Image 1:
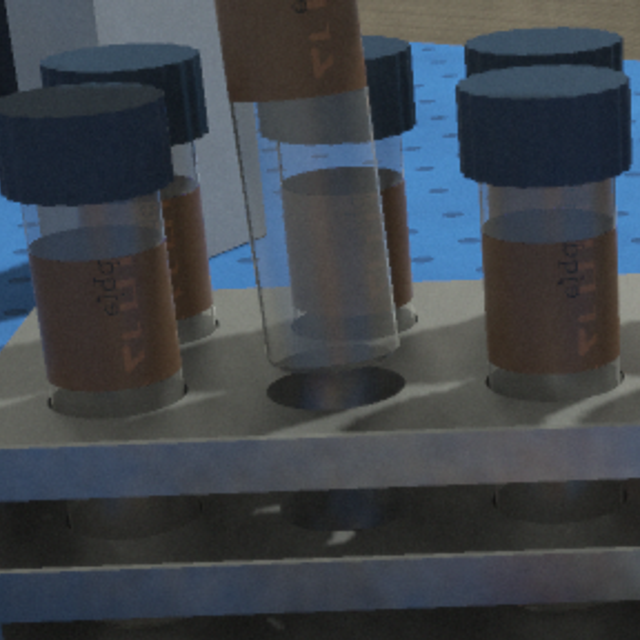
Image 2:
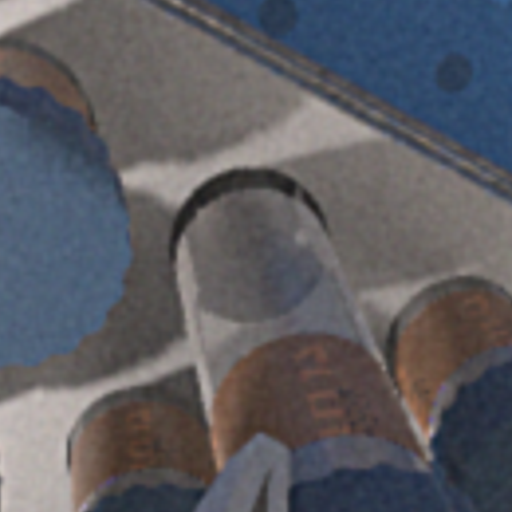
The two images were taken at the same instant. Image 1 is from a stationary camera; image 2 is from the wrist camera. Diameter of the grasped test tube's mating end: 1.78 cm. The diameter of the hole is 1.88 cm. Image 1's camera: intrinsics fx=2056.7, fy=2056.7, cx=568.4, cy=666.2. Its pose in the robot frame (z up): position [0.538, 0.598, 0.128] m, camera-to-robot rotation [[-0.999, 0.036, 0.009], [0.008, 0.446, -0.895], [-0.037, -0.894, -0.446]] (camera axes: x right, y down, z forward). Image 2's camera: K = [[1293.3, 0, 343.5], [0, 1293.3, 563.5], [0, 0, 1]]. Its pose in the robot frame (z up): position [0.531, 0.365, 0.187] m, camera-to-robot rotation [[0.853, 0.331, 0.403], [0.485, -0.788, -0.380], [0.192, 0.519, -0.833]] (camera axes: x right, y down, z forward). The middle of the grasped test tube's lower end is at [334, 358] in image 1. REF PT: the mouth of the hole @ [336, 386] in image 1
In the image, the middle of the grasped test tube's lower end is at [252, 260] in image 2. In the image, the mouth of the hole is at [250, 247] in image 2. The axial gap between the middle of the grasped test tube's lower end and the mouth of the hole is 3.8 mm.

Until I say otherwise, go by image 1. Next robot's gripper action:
Tilt the grasped test tube's rear end 2 deg to the right and 6 deg nearer to the camera, pivoting on its tip. Then push it straight in.
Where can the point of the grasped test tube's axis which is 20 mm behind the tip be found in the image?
[314, 209]
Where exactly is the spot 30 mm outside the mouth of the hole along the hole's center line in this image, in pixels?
[316, 165]
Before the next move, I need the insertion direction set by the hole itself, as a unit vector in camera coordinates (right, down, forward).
[0.04, 0.89, 0.45]
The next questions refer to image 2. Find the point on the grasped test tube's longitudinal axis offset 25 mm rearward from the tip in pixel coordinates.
[287, 366]
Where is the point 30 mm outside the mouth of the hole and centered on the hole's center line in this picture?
[290, 344]
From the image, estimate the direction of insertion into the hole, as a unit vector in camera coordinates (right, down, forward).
[-0.19, -0.52, 0.83]
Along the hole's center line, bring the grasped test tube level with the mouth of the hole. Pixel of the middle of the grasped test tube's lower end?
[248, 249]
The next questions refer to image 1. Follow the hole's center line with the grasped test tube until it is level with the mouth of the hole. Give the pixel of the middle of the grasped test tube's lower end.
[336, 386]
